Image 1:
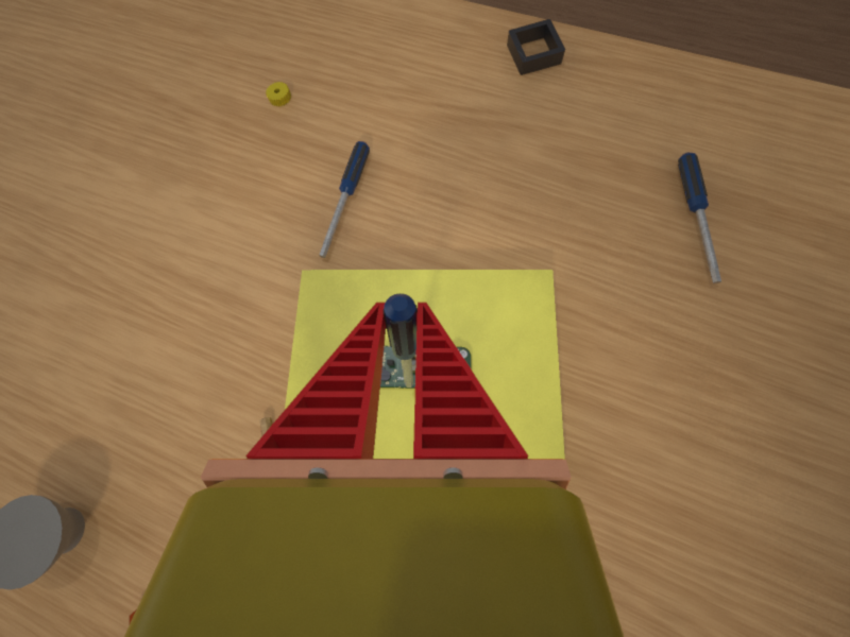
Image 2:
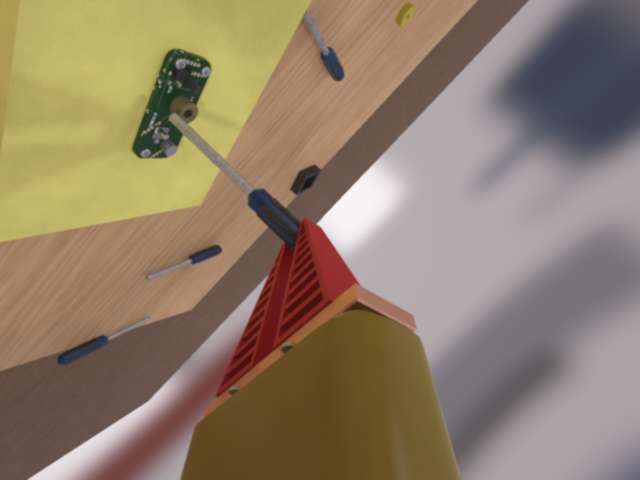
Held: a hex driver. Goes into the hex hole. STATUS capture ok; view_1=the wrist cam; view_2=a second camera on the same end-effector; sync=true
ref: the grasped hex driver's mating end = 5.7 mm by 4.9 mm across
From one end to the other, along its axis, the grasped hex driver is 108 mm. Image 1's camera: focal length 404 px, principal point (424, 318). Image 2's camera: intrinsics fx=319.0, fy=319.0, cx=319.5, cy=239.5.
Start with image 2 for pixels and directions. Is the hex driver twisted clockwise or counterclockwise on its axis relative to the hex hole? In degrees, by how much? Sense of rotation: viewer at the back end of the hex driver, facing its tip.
Hard to tell from this view: probably between 20.0 degrees clockwise and 9.0 degrees counterclockwise. I'd look again from closer, or from another side.

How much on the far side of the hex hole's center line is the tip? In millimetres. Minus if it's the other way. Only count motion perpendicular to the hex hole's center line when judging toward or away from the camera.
-13.8

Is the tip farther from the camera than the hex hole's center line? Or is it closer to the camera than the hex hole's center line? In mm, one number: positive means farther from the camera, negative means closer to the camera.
-13.8

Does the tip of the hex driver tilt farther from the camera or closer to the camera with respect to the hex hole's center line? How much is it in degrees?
closer, 10.0 degrees

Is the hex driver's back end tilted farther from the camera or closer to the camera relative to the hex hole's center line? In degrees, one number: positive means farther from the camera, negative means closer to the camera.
+10.0

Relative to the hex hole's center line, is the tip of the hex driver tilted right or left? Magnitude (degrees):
left, 1.4 degrees
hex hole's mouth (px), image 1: (412, 360)
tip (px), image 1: (409, 383)
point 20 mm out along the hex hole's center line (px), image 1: (408, 354)
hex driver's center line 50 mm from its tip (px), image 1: (405, 356)
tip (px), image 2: (172, 116)
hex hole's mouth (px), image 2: (188, 114)
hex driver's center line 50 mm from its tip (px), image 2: (241, 182)
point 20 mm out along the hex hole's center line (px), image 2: (211, 136)
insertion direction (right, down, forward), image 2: [-0.70, -0.70, 0.16]
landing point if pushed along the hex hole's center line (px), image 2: (165, 109)
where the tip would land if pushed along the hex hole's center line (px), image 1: (410, 384)

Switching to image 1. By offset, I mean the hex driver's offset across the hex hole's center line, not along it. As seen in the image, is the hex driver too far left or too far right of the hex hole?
Too far left
